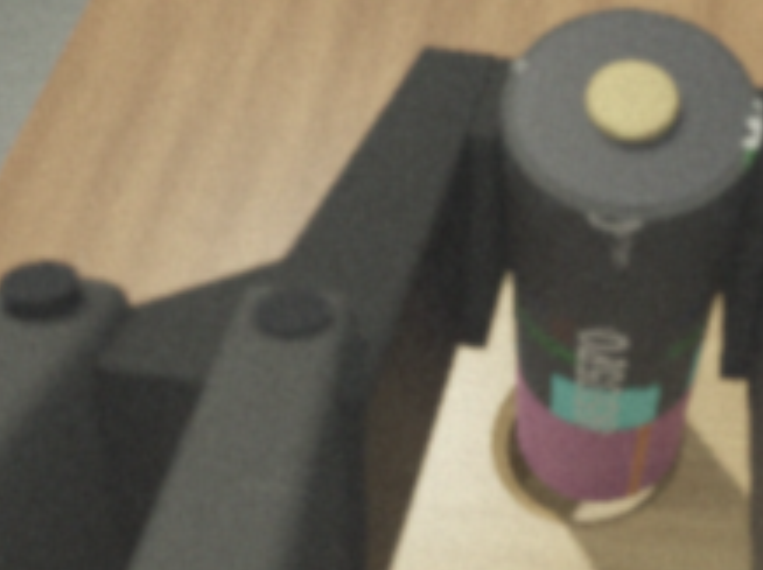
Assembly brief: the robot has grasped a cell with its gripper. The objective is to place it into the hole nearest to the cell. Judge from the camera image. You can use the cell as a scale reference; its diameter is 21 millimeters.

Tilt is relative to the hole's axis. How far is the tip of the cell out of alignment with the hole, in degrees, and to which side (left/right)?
6 degrees, left
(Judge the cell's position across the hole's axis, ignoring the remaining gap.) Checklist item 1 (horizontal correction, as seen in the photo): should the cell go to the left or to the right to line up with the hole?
Left
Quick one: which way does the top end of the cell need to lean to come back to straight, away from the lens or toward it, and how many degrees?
Away from the lens, 8°
